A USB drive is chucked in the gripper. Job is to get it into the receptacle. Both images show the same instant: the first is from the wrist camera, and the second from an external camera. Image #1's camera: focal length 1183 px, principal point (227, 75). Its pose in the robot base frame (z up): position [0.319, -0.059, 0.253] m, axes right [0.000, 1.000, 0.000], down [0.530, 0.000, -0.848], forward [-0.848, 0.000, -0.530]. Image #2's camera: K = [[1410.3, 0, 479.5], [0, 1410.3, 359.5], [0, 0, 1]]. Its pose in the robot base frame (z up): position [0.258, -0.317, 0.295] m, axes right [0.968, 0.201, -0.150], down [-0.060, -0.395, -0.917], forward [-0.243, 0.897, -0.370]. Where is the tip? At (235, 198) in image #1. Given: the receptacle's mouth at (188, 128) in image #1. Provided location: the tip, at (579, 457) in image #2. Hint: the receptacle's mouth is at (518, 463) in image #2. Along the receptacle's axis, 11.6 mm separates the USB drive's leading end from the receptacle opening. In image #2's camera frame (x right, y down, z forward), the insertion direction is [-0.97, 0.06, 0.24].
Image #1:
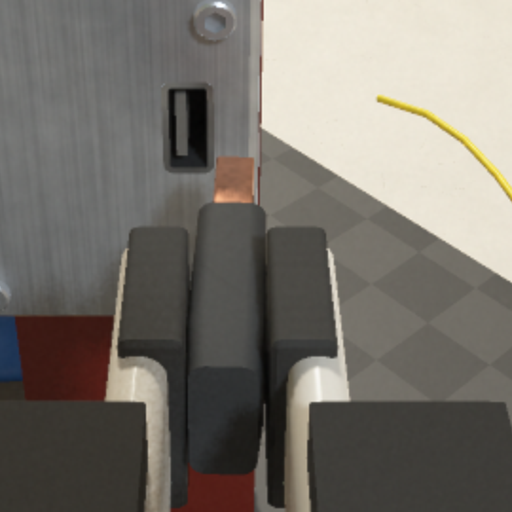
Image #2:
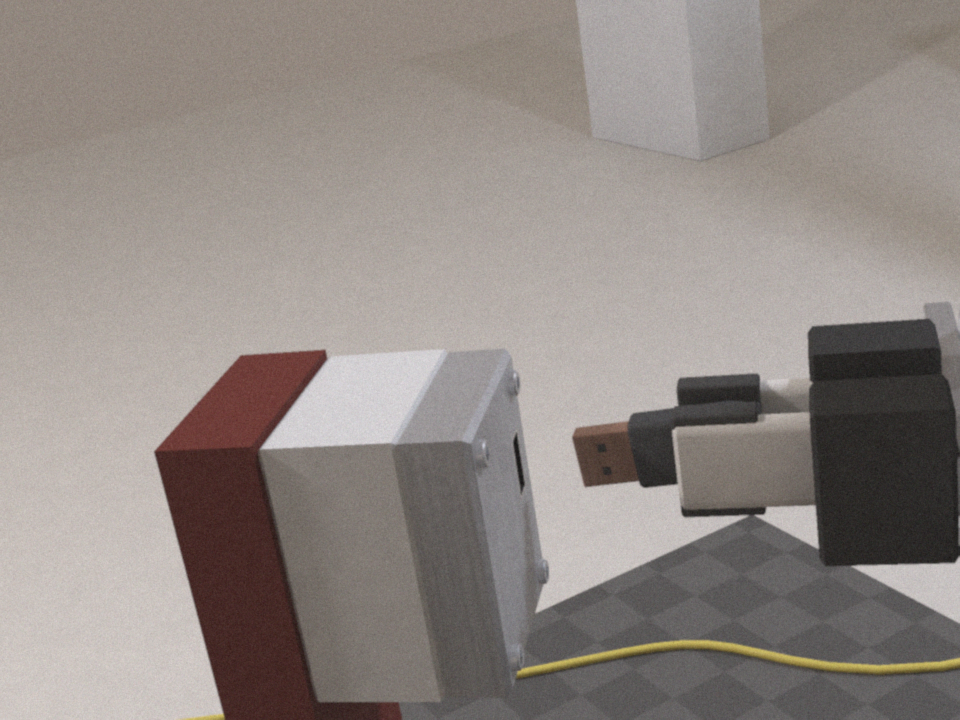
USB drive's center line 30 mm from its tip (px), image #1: (226, 363)
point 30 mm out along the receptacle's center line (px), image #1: (180, 288)
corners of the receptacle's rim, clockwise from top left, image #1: (167, 87), (207, 87), (207, 167), (170, 167)
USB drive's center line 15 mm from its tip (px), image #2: (650, 449)
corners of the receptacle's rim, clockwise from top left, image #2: (516, 430), (524, 484), (520, 495), (512, 441)
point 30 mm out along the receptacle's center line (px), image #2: (664, 457)
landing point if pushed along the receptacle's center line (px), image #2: (525, 460)
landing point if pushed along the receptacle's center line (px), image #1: (234, 143)
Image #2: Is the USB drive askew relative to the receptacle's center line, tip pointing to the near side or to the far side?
far side
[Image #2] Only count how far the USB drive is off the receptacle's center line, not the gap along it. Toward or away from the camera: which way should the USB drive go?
Toward the camera
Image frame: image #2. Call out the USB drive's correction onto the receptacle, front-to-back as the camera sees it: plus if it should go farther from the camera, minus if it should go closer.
-6.4 mm
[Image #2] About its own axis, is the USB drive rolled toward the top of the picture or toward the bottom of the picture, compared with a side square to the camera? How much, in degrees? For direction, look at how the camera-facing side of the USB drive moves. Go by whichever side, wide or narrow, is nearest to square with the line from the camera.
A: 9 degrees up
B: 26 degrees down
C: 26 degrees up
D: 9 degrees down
B
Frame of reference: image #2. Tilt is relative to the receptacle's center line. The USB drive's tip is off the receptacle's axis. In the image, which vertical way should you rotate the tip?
Up
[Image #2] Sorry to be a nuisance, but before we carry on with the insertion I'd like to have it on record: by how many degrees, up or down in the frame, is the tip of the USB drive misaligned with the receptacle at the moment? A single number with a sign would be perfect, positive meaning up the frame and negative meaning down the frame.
-4°
